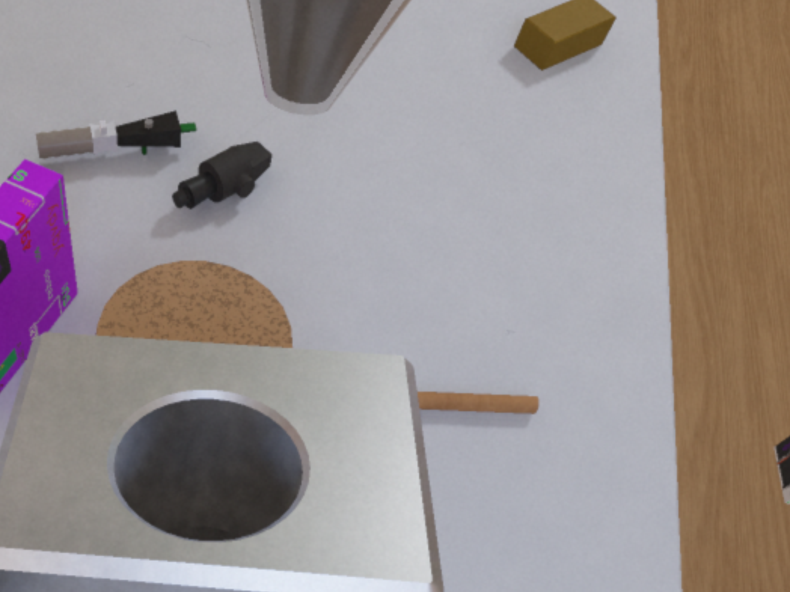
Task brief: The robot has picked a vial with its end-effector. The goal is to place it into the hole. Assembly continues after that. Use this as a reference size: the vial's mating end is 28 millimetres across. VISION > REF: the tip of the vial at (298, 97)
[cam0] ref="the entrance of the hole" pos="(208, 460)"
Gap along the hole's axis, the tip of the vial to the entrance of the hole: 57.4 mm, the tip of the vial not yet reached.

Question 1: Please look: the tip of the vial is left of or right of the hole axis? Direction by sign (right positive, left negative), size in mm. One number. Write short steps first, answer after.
Leading end at (298, 97), hole at (208, 460)
Gap along the axis ≈ 57.4 mm
Pushed straight in, it lands at (247, 469)
Its miss has a component of 40.2 px right
Scale that way ≈ 6.28 px/mm
Offset = 40.2 / 6.28 = 6.4 mm
Final answer: 6.4

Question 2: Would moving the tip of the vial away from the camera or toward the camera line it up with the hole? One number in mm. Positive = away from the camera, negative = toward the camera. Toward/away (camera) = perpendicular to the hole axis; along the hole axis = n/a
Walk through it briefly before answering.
Leading end at (298, 97), hole at (208, 460)
Gap along the axis ≈ 57.4 mm
Pushed straight in, it lands at (247, 469)
Its miss has a component of 4.7 px toward the camera
Scale that way ≈ 4.7 px/mm
Offset = 4.7 / 4.7 = 1.0 mm
Final answer: 1.0

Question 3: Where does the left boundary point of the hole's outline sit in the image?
(114, 451)

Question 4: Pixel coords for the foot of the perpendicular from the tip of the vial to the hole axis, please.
(236, 89)

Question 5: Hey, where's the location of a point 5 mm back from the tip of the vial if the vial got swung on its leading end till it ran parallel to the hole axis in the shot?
(305, 44)
